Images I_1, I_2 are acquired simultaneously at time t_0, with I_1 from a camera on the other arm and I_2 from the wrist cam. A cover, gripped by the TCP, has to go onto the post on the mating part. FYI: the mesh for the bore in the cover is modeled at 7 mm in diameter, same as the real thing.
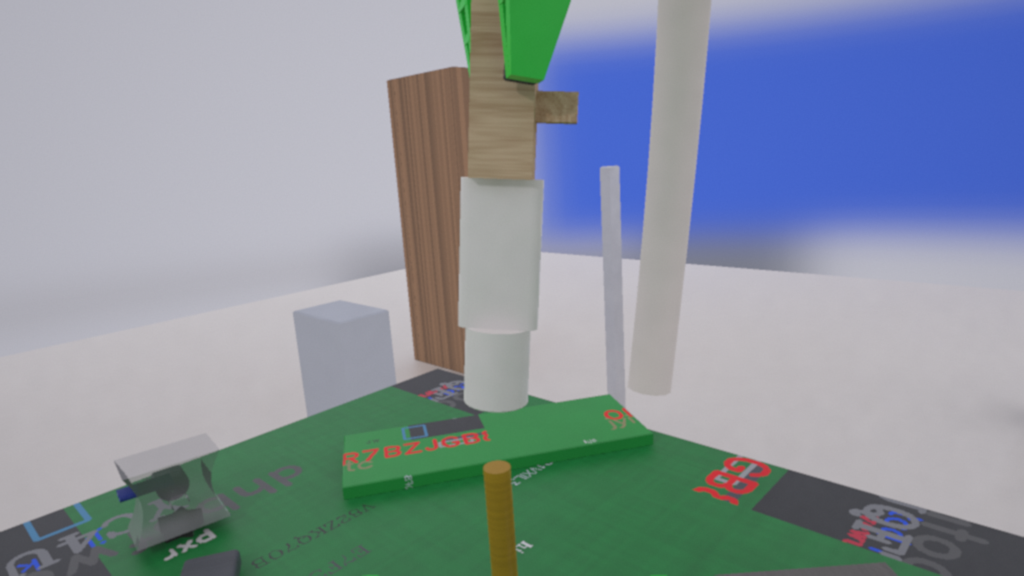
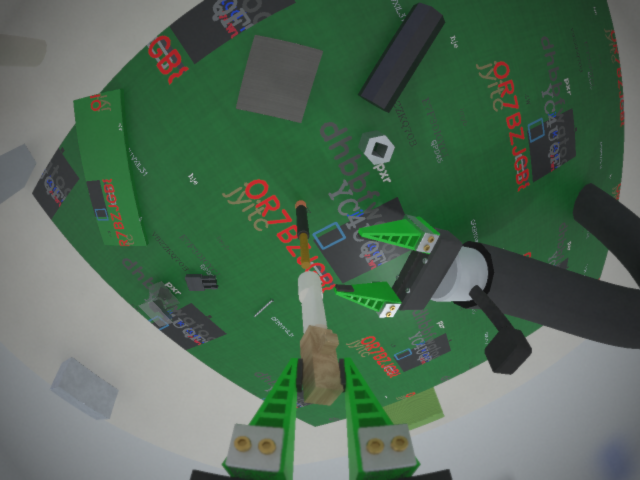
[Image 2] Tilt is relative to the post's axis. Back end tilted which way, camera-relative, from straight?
Toward the camera.
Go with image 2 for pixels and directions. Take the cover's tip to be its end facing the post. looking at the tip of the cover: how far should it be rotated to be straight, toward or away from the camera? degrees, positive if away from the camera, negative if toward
-6°
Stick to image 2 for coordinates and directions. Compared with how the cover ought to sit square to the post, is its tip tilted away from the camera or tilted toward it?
Away from the camera
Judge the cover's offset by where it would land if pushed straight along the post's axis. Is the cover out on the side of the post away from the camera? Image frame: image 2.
No
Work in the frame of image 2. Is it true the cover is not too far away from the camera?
Yes
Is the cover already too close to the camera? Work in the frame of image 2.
Yes
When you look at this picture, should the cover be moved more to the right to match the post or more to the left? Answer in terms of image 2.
left
